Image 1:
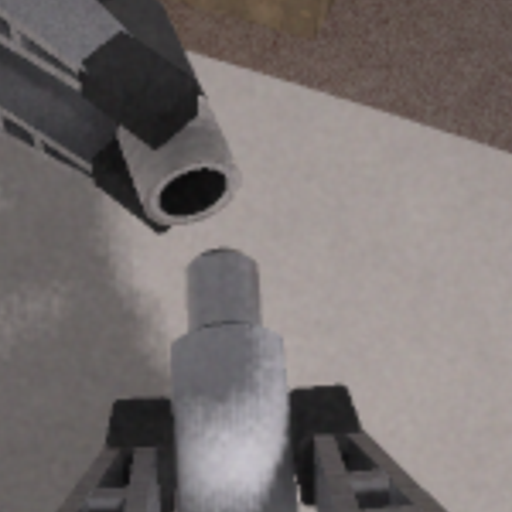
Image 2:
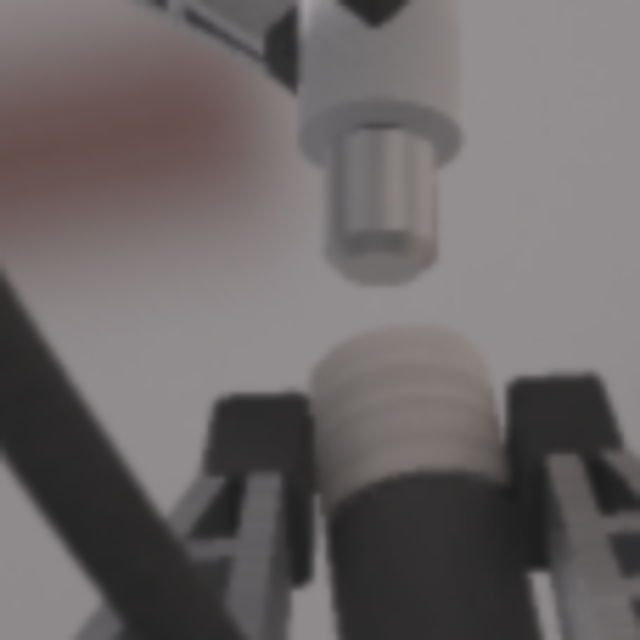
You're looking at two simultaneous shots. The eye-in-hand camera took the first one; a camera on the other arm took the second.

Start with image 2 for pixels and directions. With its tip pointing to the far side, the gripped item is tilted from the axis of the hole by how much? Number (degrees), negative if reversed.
15
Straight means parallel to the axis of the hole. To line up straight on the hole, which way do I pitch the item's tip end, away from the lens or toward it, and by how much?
Toward the lens, 15°
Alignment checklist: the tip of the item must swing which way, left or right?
right
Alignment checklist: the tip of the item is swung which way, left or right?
left
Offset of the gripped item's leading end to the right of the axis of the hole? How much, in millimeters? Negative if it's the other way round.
0
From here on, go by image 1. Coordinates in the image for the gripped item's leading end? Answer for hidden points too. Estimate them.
(220, 259)
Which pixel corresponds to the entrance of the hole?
(192, 192)
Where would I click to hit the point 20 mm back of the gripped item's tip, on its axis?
(229, 385)
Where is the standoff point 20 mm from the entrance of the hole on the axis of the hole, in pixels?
(235, 295)
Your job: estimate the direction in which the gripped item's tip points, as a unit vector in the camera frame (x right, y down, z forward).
[-0.05, -0.87, 0.49]
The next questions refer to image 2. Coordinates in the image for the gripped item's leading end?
(380, 270)
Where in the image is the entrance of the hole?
(397, 382)
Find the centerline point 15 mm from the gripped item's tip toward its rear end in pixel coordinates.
(380, 133)
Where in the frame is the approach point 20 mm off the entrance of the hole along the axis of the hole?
(371, 219)
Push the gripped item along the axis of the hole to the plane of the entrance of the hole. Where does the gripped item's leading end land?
(398, 382)
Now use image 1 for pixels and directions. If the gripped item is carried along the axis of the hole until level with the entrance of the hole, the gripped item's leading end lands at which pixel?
(193, 192)
